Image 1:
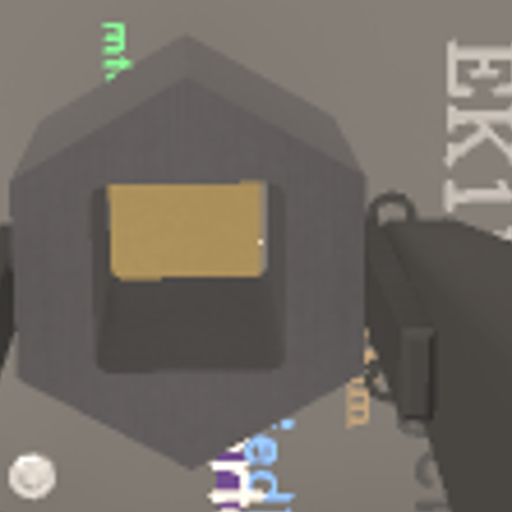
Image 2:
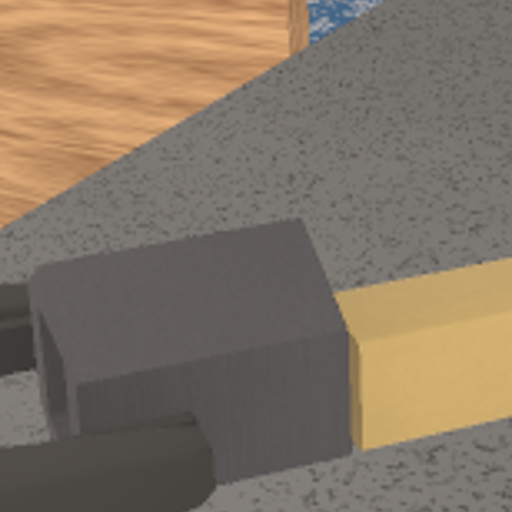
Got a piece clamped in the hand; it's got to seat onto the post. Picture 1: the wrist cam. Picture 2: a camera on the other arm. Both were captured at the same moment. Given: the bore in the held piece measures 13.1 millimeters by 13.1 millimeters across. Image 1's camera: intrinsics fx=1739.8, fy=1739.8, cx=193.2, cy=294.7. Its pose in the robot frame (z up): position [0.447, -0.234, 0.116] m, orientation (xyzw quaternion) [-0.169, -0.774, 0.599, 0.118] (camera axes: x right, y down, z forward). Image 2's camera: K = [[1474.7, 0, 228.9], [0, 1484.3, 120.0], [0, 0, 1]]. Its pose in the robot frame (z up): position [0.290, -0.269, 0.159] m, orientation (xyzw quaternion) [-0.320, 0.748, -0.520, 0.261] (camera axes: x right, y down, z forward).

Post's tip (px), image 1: (185, 246)
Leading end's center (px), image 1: (188, 200)
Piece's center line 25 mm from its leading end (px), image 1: (189, 273)
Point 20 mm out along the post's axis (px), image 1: (186, 307)
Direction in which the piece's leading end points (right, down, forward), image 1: [-0.01, -0.25, 0.97]
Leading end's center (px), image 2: (307, 339)
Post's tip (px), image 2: (338, 372)
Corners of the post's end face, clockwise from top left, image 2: (314, 293), (359, 343), (363, 454), (318, 397)
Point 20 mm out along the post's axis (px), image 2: (156, 411)
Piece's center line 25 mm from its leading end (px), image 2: (72, 387)
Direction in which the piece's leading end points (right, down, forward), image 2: [0.95, -0.15, 0.27]
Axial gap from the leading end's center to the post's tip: 3 mm
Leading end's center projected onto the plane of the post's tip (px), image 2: (337, 333)
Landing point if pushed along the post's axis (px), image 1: (187, 192)

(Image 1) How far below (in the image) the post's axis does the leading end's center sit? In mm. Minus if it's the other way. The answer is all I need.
-5

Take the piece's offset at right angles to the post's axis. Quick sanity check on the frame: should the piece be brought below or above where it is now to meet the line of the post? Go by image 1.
Below

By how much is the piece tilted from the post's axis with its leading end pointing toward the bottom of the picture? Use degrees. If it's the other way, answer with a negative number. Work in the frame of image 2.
0
